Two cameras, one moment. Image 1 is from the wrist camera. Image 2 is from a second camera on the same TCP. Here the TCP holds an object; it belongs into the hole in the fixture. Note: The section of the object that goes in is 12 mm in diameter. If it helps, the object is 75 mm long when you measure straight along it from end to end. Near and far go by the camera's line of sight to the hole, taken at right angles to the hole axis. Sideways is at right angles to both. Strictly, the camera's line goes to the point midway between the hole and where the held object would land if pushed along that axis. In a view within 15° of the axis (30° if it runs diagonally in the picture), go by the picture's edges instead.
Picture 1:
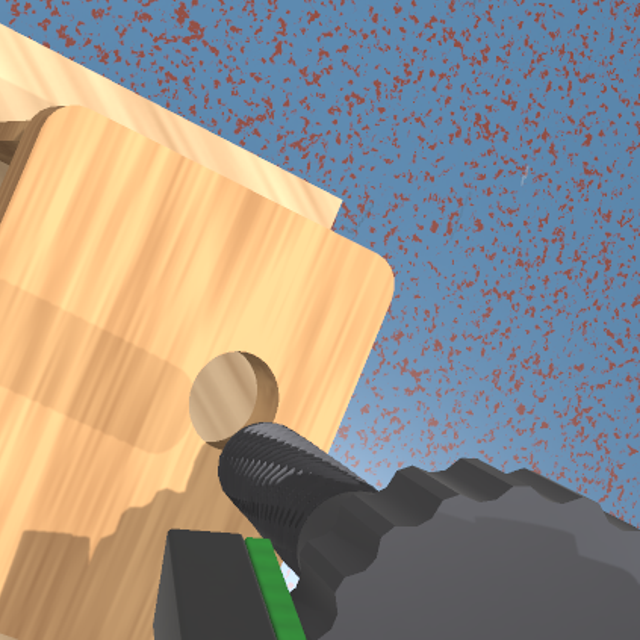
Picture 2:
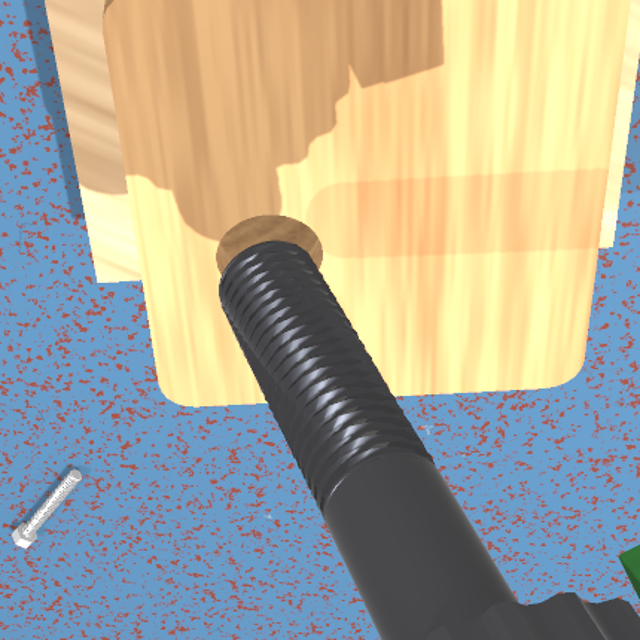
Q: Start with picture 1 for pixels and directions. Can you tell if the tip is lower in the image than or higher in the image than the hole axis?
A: Lower

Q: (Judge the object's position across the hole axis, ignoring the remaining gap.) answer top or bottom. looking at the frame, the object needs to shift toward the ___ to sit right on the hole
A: top

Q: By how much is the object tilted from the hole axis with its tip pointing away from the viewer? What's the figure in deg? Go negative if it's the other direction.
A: 16
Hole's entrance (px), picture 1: (234, 401)
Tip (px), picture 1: (264, 467)
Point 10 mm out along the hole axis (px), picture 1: (272, 415)
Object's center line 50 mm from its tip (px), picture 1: (394, 584)
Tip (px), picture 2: (265, 281)
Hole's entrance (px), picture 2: (269, 256)
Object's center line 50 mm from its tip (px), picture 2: (429, 585)
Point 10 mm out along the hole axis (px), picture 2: (271, 309)
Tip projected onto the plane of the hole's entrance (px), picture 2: (263, 216)
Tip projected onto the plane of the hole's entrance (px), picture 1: (217, 446)

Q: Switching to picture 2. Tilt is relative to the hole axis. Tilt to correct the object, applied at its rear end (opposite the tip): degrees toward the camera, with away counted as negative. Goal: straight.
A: -6°

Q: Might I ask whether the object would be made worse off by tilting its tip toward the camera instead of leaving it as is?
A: No
